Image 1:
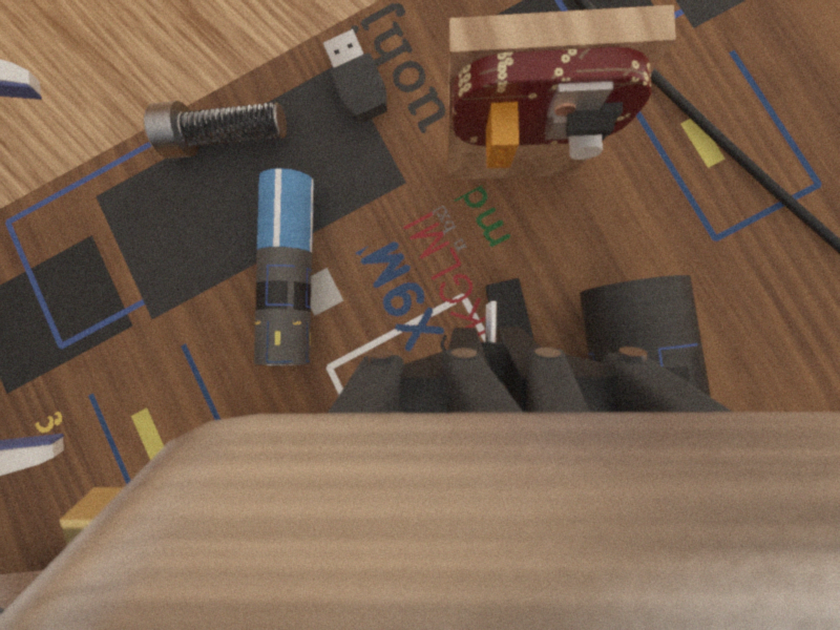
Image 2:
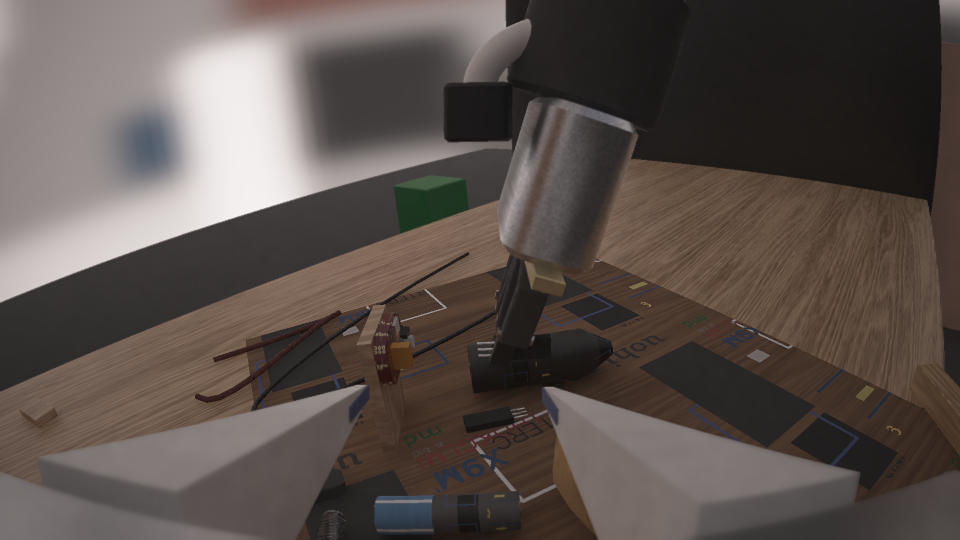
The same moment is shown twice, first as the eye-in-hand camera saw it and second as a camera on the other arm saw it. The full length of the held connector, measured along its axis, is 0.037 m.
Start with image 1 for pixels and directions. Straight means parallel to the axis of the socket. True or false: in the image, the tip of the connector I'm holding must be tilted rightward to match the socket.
False
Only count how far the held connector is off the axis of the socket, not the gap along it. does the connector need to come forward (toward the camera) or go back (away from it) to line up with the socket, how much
back, 2.5 mm
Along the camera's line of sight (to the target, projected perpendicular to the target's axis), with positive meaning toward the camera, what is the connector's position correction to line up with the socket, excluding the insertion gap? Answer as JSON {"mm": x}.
{"mm": -2.5}
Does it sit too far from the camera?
No.
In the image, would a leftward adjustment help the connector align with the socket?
No
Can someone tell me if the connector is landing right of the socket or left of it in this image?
It's landing left of it.
